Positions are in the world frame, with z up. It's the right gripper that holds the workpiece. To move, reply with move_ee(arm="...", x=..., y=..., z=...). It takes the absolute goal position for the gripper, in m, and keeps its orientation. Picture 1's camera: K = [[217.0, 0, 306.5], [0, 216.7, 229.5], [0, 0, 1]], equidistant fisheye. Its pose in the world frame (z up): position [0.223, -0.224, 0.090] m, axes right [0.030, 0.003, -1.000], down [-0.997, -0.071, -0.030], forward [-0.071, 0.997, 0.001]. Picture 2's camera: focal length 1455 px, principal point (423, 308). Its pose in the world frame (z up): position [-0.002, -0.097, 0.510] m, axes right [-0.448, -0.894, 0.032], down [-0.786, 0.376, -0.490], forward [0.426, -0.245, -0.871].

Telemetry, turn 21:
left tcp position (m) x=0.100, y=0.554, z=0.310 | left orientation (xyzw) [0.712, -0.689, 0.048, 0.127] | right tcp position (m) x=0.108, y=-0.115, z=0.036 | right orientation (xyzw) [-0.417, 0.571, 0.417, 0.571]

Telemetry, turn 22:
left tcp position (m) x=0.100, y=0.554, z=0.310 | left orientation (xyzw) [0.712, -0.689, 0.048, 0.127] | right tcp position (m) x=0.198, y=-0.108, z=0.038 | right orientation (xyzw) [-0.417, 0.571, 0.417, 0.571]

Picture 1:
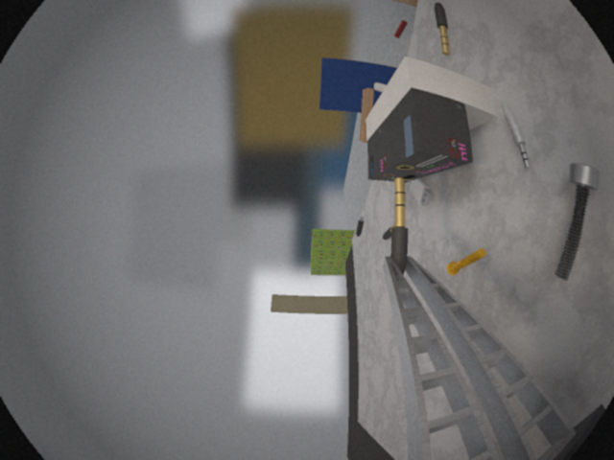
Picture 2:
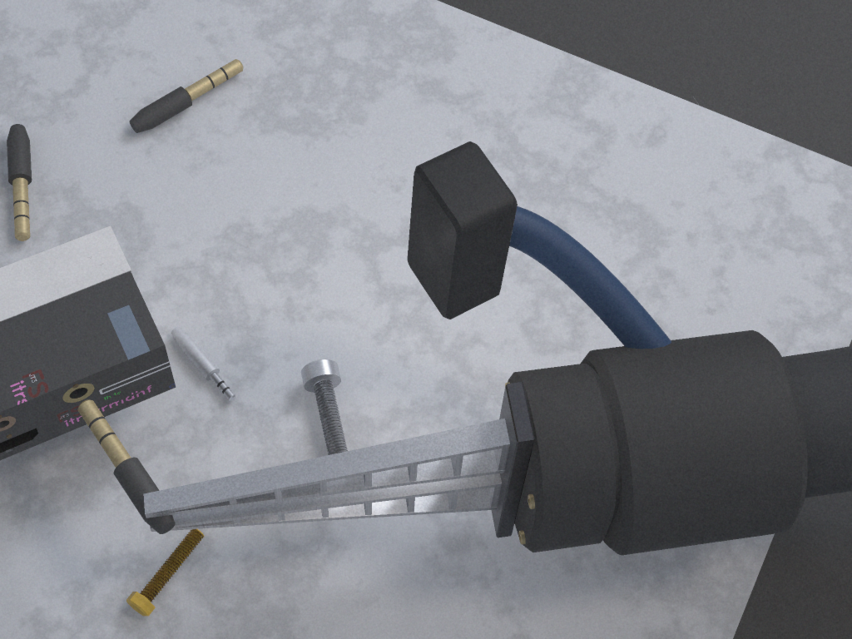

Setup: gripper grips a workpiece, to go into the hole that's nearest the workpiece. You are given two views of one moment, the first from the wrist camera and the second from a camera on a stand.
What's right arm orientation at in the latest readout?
[-0.417, 0.571, 0.417, 0.571]
